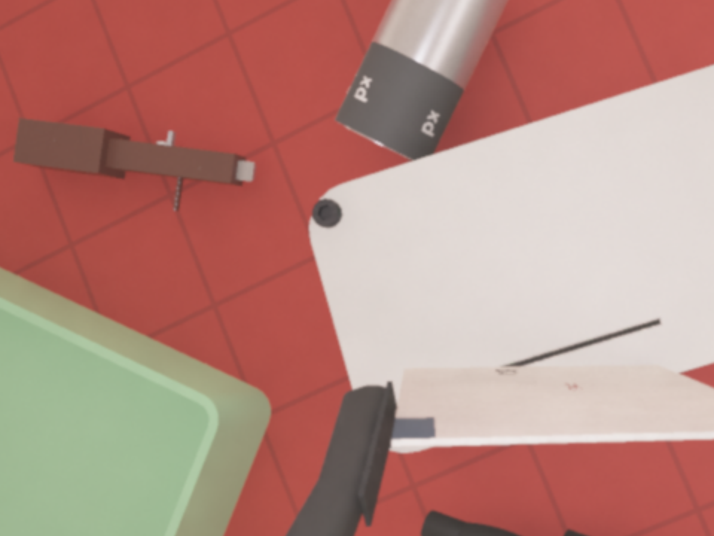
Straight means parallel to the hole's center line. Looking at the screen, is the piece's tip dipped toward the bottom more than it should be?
No
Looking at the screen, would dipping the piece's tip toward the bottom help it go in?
Yes
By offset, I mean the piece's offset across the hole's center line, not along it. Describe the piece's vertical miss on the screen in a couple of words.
Too far down
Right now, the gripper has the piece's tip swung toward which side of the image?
Left
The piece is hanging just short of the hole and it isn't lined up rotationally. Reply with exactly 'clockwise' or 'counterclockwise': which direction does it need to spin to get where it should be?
counterclockwise
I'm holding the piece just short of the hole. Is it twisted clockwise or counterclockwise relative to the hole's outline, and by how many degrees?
Clockwise, 17 degrees.
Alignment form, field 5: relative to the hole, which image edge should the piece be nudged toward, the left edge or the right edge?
Right edge
